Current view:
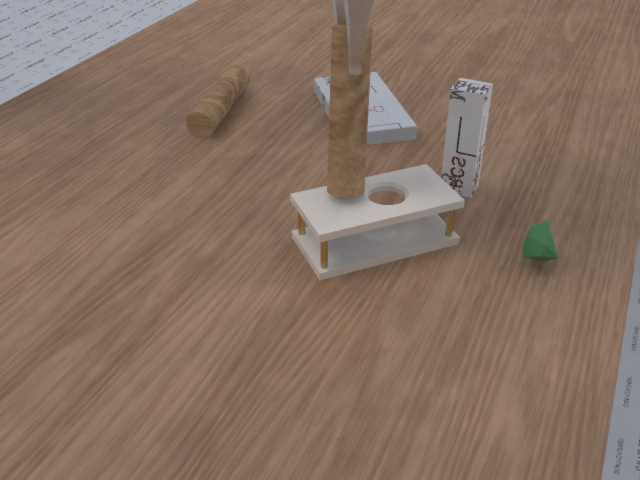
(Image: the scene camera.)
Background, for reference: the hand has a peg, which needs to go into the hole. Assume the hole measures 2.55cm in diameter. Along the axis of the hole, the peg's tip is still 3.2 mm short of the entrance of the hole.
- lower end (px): [345, 191]
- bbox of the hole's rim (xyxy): [367, 183, 405, 203]
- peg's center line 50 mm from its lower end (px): [348, 116]
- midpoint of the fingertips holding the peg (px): [348, 63]
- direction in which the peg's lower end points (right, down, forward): [-0.03, 0.93, 0.37]
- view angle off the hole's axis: 58 degrees
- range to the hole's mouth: 47.9 cm
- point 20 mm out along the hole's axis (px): [388, 167]
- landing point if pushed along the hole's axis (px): [345, 195]
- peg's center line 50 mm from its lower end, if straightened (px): [346, 123]
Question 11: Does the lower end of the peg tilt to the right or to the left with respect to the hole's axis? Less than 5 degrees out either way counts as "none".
none
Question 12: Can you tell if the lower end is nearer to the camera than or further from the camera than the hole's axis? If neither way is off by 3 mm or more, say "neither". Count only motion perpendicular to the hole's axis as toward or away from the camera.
nearer
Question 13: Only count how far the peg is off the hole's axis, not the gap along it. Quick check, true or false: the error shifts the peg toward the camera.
True
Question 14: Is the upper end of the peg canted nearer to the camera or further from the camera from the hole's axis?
further
